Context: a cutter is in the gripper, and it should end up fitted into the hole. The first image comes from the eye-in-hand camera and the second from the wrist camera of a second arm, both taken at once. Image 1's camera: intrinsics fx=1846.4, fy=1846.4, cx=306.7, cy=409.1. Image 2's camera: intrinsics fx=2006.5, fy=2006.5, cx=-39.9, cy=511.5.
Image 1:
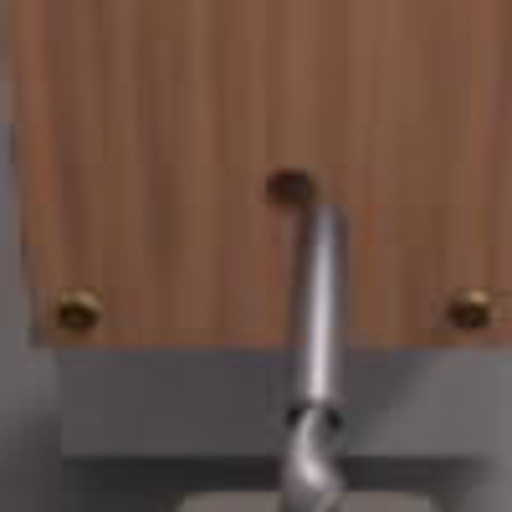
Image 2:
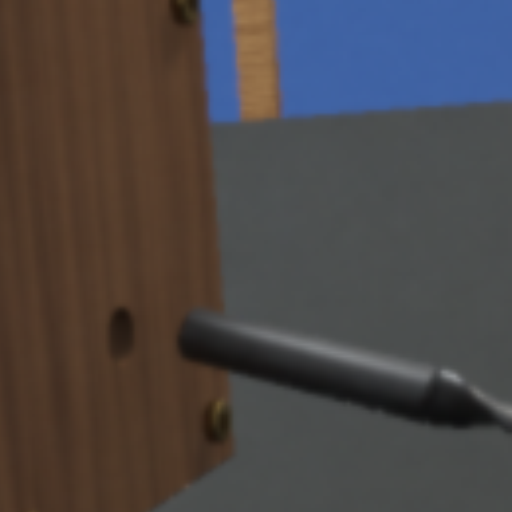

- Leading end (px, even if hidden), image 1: (322, 224)
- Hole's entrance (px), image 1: (290, 193)
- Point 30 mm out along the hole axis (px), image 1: (287, 359)
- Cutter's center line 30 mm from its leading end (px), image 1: (312, 455)
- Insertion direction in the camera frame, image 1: [0.00, -0.59, 0.81]
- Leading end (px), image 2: (187, 332)
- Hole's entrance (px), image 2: (121, 336)
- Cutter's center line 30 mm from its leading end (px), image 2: (480, 409)
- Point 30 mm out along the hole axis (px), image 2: (416, 339)
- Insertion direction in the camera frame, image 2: [-0.85, -0.06, 0.53]
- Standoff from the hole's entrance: 5.7 mm
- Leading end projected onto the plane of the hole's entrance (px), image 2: (136, 332)
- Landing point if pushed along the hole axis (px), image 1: (322, 196)
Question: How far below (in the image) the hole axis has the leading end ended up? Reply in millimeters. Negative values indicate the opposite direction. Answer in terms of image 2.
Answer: -0.4
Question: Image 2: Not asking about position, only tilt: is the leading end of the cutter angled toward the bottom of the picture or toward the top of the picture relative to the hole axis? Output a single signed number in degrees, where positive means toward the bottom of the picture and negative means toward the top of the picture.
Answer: -13
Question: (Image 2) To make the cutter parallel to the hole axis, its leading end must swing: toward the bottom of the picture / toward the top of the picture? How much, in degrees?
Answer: Down, 13°
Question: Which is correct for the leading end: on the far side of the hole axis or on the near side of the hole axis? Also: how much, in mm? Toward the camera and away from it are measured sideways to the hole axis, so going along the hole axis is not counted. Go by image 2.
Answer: Far side, 3.2 mm
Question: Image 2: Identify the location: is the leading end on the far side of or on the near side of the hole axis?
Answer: Far side
